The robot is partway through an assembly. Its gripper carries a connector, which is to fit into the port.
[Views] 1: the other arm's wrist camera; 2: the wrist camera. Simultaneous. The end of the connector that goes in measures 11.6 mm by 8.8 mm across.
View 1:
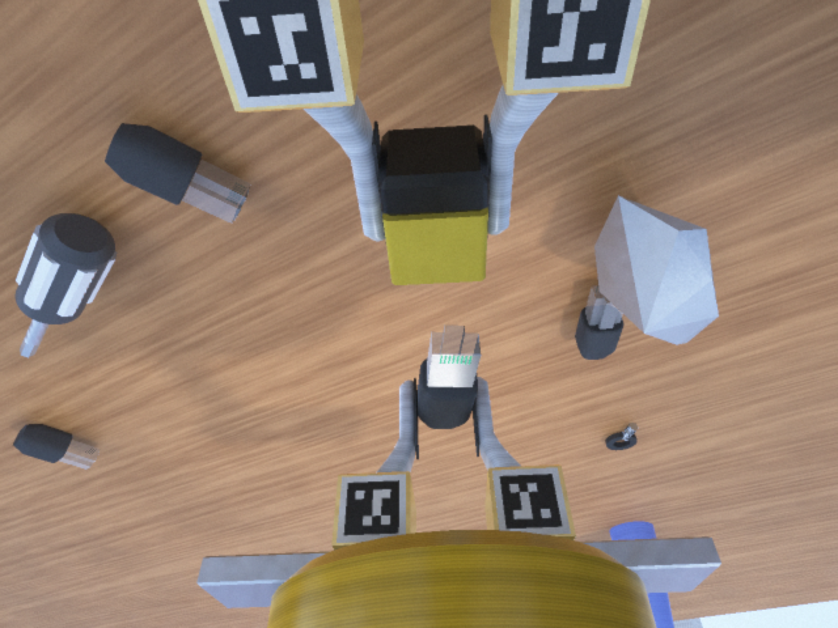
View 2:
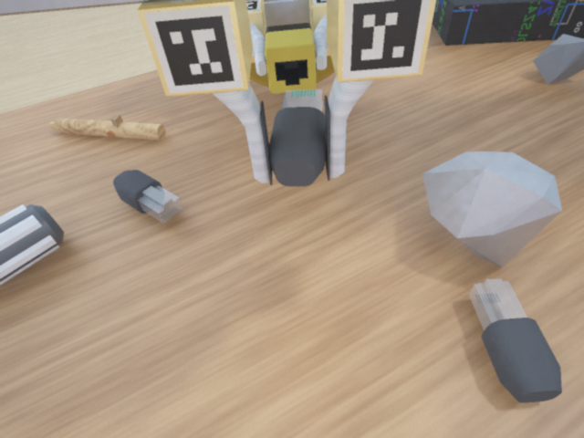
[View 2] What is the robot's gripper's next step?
Swing the connector's tail end 7.3° to the right and 3.1° nearer to the camera, pivoting on its tip. Move the connector 3 mm to the left and 2 mm further from the camera. Then guide it straight in.
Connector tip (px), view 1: (455, 342)
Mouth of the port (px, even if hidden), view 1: (437, 254)
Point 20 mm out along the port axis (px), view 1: (440, 318)
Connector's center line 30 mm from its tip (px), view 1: (443, 404)
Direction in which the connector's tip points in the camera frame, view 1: [0.07, -0.63, -0.78]
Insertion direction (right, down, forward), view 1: [-0.06, -0.67, -0.74]
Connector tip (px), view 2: (304, 98)
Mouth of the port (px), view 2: (291, 70)
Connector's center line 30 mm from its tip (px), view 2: (296, 159)
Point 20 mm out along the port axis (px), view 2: (293, 96)
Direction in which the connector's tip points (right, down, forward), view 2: [0.09, -0.76, 0.65]
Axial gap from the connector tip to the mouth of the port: 27 mm
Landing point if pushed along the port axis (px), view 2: (300, 63)
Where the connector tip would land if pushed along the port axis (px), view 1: (454, 260)
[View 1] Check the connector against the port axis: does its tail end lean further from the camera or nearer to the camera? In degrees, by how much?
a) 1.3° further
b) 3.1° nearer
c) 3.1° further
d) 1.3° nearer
c
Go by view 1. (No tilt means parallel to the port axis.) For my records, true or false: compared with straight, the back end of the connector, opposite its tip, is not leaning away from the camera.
False
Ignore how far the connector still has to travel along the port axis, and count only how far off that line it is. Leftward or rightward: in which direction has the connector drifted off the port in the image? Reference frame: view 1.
Rightward
